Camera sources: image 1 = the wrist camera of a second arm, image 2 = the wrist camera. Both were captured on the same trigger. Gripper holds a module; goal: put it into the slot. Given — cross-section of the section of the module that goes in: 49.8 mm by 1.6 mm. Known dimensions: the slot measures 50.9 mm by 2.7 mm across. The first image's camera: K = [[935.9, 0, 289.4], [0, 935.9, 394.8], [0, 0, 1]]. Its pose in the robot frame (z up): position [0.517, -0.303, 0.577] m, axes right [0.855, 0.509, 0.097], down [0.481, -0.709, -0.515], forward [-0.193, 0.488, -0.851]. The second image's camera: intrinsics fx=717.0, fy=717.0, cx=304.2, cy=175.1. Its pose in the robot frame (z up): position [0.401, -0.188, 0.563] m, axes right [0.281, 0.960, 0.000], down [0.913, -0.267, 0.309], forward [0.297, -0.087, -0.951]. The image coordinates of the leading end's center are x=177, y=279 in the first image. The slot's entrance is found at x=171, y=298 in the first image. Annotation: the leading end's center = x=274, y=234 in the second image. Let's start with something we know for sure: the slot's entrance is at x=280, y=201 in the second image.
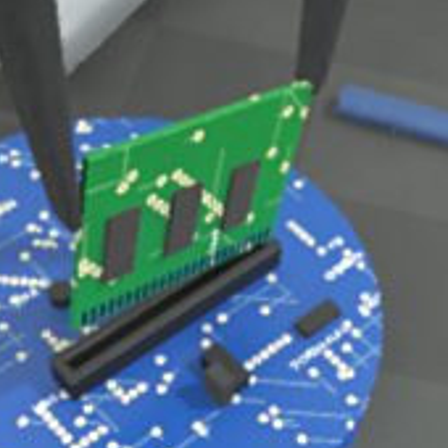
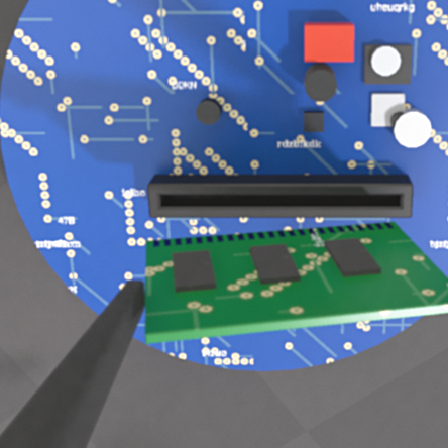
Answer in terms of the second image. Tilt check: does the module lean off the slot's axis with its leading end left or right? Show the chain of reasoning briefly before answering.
Leading end at x=274, y=234
30 mm back along its center line: x=305, y=300
If it were straight, that would be at x=266, y=306
The difference has a component of 37.7 px right
At about 6.28 px/mm, that's 37.7 / 6.28 = 6.0 mm
Its rear end leans asin(6.0 / 30) = 12° that way, so its leading end points left
Final answer: Left

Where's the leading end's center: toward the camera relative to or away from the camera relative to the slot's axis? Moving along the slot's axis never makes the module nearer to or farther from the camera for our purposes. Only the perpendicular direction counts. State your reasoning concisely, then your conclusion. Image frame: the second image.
The second image: leading end at x=274, y=234, slot at x=280, y=201
The first image: leading end at x=177, y=279, slot at x=171, y=298
Let g be the gap along the axis, d the offset away from the second image's camera, and s the offset to the right in the second image
s ≈ -0.6 mm
In the second image it looks 6.5 mm out along the axis: 0.35 g + 0.94 d + 0.01 s = 6.5
In the first image it looks 3.7 mm out along the axis: 0.6 g - 0.67 d + 0.43 s = 3.7
Solving: g = 10.1 mm, d = 3.2 mm
Final answer: Away

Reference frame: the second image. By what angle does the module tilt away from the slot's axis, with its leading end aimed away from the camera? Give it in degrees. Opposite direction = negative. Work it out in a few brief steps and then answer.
Leading end at x=274, y=234
30 mm back along its center line: x=305, y=300
If it were straight, that would be at x=266, y=306
The difference has a component of 8.2 px toward the camera
At about 5.62 px/mm, that's 8.2 / 5.62 = 1.5 mm
Its rear end leans asin(1.5 / 30) = 3° that way, so its leading end points away from the camera
Final answer: 3

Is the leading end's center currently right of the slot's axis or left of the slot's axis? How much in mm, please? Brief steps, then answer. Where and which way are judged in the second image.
Leading end at x=274, y=234, slot at x=280, y=201
Gap along the axis ≈ 10.2 mm
Pushed straight in, it lands at x=276, y=215
Its miss has a component of 2.8 px left
Scale that way ≈ 4.73 px/mm
Offset = 2.8 / 4.73 = 0.6 mm
Final answer: Left, 0.6 mm
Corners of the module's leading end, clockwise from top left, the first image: x=71, y=324, x=263, y=235, x=268, y=240, x=76, y=330
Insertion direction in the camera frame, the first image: [-0.10, 0.52, 0.85]
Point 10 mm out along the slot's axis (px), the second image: x=278, y=219
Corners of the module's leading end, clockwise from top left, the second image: x=148, y=239, x=391, y=221, x=391, y=228, x=149, y=247
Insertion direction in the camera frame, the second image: [0.00, -0.31, 0.95]
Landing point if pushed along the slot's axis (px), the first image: x=177, y=310

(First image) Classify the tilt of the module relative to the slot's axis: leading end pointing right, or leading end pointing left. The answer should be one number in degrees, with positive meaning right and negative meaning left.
-8

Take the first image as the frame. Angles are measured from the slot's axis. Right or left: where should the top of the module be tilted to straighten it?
left
